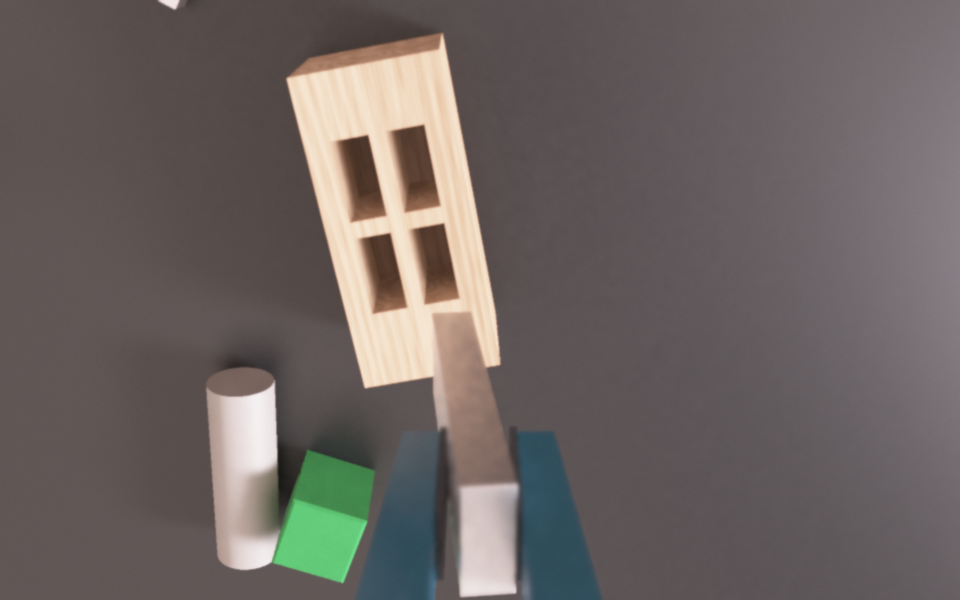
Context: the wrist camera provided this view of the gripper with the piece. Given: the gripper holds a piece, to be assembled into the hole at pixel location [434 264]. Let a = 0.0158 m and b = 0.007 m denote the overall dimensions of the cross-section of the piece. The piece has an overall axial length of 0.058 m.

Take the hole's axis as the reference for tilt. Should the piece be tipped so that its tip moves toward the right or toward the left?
Its tip should move toward the right.

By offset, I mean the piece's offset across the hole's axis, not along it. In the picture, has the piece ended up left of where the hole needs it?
No

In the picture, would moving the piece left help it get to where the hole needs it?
Yes

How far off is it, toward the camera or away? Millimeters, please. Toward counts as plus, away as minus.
-9 mm

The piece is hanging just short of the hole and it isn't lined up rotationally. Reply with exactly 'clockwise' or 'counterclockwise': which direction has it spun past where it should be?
clockwise

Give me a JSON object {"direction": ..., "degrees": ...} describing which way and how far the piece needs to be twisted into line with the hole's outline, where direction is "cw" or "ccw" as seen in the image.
{"direction": "ccw", "degrees": 10}

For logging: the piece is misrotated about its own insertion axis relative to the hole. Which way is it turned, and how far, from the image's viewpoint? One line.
clockwise 10 degrees
